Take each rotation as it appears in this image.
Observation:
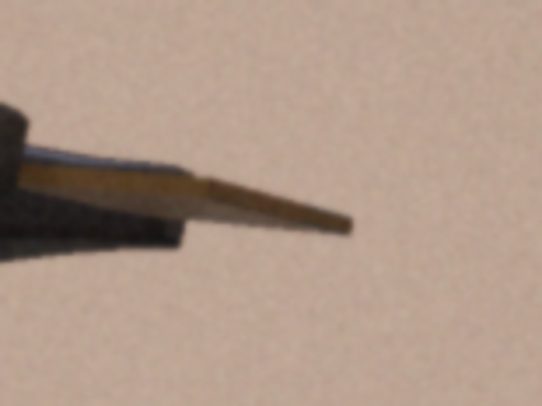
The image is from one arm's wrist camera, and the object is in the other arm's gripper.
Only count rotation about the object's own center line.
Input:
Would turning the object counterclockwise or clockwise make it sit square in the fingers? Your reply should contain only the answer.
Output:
clockwise
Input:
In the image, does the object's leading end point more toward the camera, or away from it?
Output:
toward
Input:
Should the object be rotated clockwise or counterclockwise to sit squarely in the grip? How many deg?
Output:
clockwise, 3°
